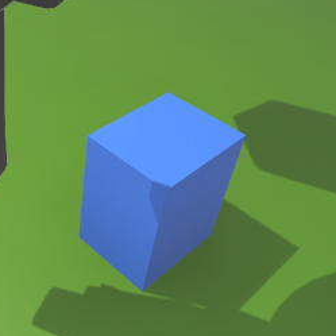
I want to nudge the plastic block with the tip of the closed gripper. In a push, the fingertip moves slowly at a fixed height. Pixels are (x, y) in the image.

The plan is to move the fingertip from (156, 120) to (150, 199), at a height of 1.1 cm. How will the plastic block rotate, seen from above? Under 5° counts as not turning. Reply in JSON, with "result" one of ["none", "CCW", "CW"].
{"result": "none"}
